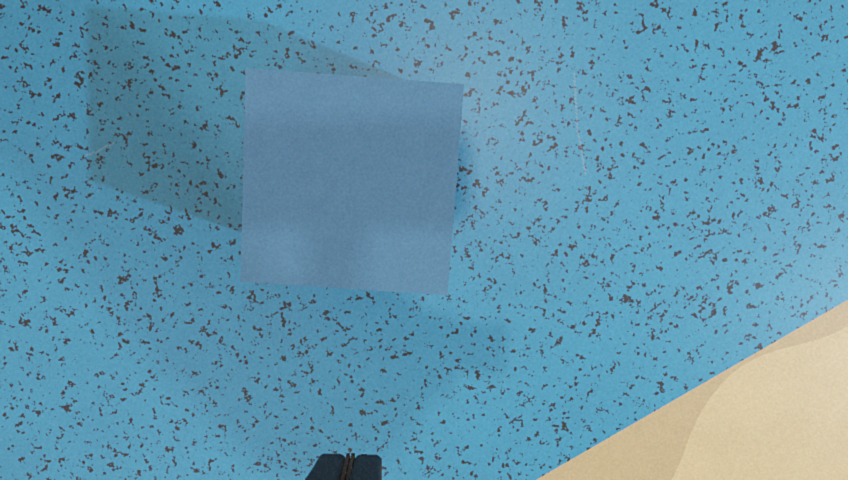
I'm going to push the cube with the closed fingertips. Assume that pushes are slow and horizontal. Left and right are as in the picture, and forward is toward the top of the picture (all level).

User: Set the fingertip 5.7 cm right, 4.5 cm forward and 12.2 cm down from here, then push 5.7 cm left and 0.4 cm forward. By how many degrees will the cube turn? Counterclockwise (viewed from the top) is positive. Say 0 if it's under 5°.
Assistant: 0
